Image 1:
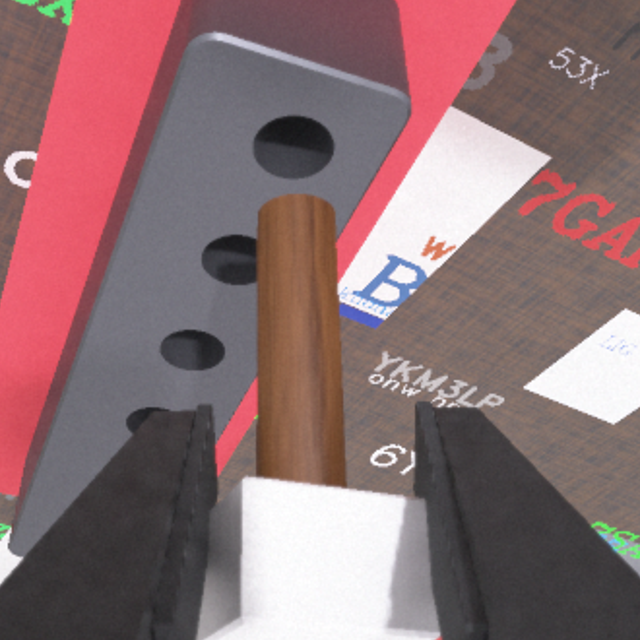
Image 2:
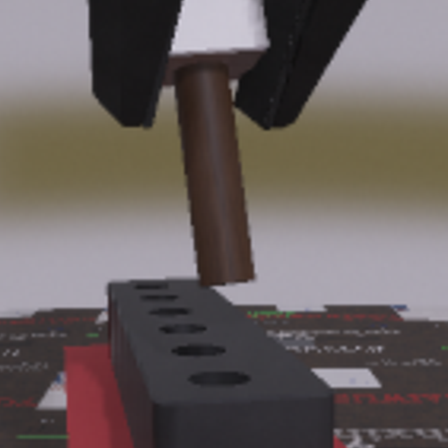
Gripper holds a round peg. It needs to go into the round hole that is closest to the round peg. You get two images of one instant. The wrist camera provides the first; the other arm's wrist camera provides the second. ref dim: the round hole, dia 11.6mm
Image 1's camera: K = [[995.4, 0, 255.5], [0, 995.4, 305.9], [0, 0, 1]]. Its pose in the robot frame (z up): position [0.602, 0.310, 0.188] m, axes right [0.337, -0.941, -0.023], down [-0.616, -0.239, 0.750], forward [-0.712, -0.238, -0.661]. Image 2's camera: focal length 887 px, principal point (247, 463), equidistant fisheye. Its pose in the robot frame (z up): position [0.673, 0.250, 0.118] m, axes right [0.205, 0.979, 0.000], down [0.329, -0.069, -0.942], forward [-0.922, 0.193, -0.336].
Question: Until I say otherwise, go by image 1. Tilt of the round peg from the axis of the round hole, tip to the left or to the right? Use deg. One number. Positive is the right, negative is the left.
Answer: -1
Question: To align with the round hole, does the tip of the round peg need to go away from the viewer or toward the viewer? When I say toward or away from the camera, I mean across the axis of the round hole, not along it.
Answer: Away
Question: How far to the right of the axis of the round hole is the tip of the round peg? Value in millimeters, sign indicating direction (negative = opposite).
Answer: +0.4
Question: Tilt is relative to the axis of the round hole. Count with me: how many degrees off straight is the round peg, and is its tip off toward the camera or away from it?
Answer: 12 degrees, toward the camera.
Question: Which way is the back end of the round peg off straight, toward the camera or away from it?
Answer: Away from the camera, by 12°.
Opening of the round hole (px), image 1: (293, 148)
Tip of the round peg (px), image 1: (296, 216)
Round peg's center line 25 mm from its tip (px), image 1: (299, 397)
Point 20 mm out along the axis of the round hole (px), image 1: (293, 248)
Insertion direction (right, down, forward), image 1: [0.02, -0.75, 0.66]
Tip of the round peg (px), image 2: (227, 283)
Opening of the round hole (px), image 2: (219, 378)
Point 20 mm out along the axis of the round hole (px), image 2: (218, 269)
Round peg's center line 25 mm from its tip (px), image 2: (209, 144)
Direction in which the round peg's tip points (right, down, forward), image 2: [0.12, 0.98, 0.17]
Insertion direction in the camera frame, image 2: [0.00, 0.94, 0.34]
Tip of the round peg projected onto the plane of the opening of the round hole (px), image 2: (228, 382)
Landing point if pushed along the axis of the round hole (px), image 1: (296, 127)
